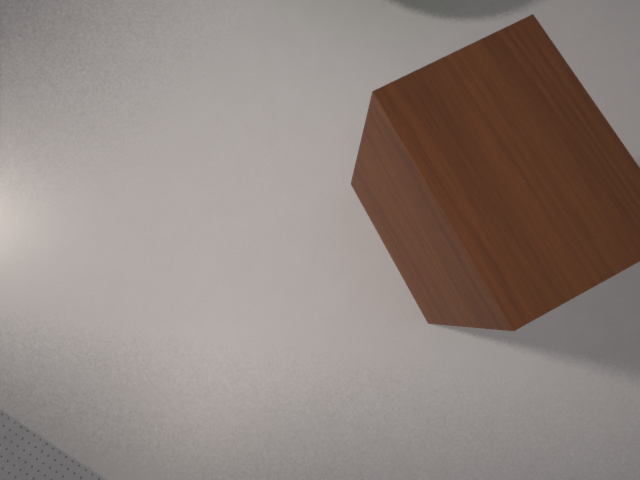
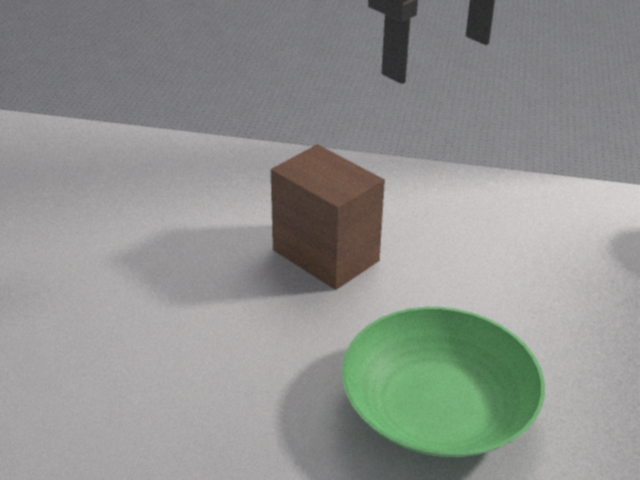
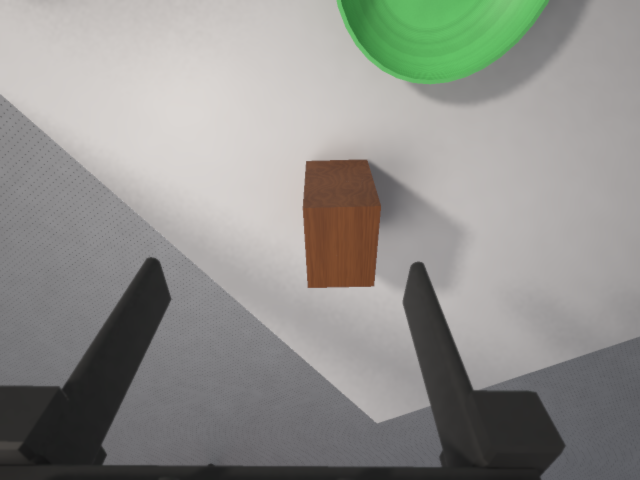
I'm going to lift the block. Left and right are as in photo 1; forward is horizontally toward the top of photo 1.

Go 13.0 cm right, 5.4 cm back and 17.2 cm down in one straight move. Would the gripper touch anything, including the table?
Yes.
